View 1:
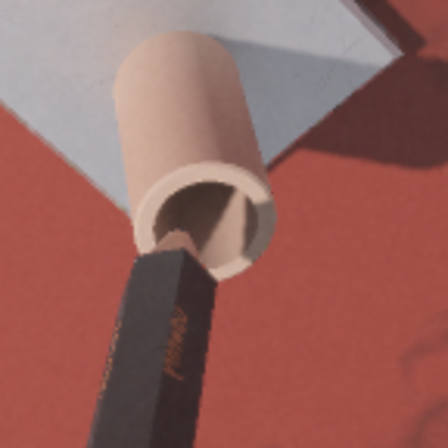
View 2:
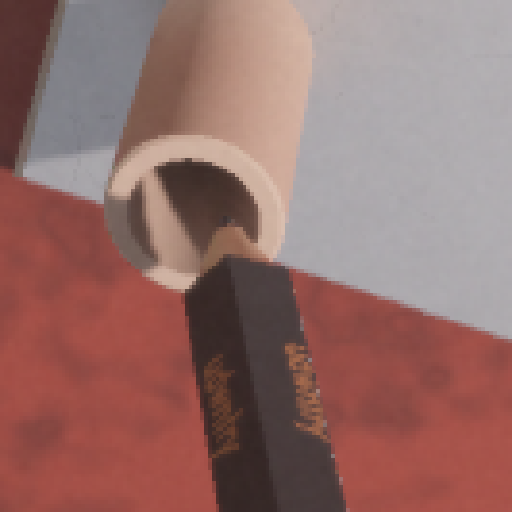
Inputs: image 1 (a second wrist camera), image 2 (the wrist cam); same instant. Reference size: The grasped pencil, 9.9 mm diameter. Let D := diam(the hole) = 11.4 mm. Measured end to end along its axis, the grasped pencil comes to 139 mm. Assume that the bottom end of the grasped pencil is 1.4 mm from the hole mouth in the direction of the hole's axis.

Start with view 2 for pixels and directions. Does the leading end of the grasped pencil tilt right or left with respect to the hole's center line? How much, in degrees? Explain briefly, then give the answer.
Leading end at (225, 221)
30 mm back along its center line: (267, 427)
If it were straight, that would be at (180, 430)
The difference has a component of 83.0 px right
At about 13.78 px/mm, that's 83.0 / 13.78 = 6.0 mm
Its rear end leans asin(6.0 / 30) = 12° that way, so its leading end points left
Answer: 12° left
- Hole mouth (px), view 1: (205, 226)
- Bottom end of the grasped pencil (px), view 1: (180, 228)
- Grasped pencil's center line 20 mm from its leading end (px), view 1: (163, 321)
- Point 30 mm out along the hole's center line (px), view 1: (240, 395)
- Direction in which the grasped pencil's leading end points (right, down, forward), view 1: [0.19, -0.58, 0.79]
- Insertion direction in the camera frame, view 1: [0.00, -0.66, 0.75]
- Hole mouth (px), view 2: (193, 218)
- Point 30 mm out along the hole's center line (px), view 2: (145, 425)
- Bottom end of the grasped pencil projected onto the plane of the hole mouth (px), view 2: (227, 213)
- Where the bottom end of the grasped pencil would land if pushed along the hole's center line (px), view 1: (179, 222)
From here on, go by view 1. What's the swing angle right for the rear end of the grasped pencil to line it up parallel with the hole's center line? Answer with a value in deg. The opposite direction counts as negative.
9
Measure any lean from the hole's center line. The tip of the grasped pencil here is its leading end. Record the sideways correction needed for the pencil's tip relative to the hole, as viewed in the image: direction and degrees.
Left, 9°
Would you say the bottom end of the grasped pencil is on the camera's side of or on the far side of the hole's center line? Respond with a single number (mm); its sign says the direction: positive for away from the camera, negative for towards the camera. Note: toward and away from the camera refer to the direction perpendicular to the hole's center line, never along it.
-1.3
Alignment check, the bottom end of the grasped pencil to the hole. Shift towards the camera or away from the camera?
Away
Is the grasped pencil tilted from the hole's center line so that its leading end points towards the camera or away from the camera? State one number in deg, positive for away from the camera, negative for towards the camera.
7
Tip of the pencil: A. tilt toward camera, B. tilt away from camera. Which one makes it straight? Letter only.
A
